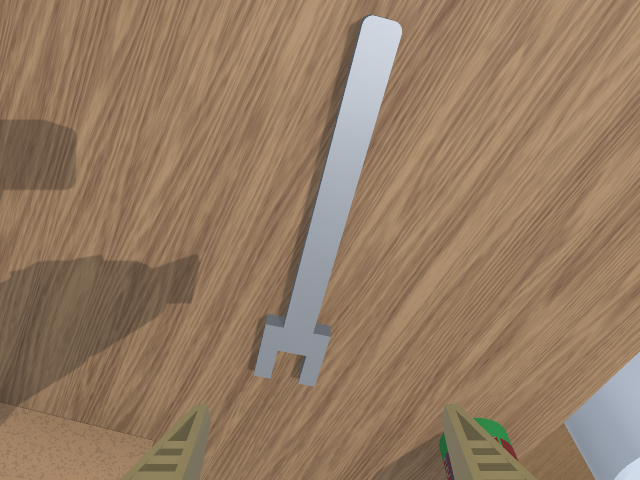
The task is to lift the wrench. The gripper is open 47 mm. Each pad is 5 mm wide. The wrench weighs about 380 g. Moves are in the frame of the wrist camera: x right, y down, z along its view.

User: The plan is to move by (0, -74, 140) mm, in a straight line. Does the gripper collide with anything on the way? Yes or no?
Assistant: No

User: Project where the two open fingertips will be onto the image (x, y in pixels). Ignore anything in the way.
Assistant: (274, 161) and (370, 160)

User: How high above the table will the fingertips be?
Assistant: 16 mm

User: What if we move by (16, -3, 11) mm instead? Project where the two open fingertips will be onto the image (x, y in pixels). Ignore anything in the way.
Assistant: (292, 385) and (503, 385)

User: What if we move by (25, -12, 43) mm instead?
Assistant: (330, 318) and (493, 318)

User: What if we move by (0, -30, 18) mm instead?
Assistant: (226, 260) and (423, 260)
